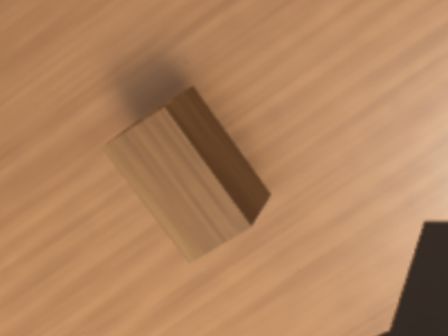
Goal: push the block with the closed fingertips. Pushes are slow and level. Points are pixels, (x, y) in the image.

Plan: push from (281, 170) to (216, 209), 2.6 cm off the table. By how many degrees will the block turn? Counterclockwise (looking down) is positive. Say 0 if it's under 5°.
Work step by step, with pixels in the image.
In the image, it goes mostly left.
The center of mass is at (191, 172). Projected to the push's height, it's at (181, 183).
The push's line passes below the center of mass.
Pushing left, below the center of mass, turns it clockwise.
Answer: -32
